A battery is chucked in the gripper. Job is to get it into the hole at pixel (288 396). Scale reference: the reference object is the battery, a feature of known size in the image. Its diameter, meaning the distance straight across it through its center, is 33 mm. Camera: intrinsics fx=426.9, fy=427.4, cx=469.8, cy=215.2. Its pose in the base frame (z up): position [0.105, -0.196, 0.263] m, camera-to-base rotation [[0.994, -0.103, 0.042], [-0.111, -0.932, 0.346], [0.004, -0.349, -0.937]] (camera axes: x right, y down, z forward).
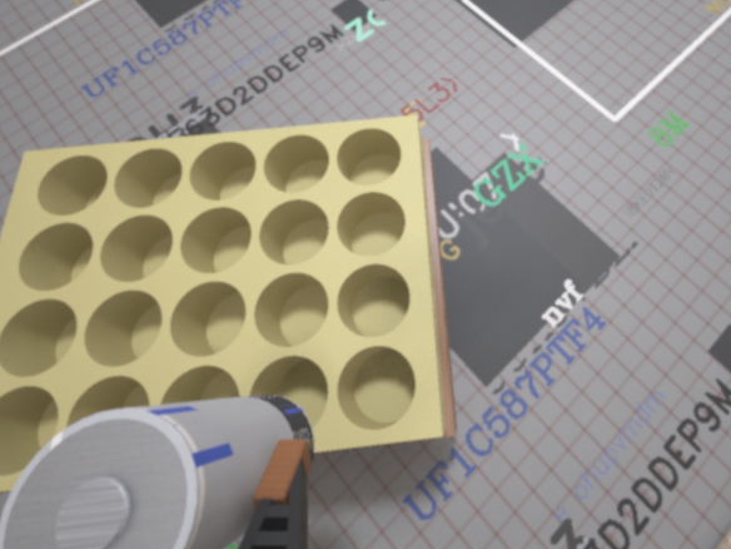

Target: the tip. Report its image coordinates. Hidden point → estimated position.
[260, 453]
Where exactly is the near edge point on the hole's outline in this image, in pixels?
[328, 387]
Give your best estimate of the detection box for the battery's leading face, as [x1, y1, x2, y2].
[205, 394, 314, 517]
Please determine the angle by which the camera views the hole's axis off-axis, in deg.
21 deg
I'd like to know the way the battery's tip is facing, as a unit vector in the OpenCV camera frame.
[0.00, 0.35, 0.94]
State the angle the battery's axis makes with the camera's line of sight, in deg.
25 deg
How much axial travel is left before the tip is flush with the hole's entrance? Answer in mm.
51 mm
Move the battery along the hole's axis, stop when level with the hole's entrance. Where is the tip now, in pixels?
[316, 432]
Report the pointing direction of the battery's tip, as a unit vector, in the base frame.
[0.00, 0.00, -1.00]
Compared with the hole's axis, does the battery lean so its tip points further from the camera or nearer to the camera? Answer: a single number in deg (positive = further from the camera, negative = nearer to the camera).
0
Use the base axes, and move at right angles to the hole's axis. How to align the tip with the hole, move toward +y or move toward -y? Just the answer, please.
+y
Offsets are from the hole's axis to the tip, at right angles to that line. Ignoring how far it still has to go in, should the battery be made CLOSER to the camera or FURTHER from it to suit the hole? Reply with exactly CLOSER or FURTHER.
FURTHER
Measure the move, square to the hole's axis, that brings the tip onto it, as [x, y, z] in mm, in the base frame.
[-11.9, 14.9, 0.0]
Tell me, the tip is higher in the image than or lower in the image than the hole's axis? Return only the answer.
lower
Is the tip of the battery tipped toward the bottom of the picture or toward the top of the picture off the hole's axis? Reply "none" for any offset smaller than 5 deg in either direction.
none
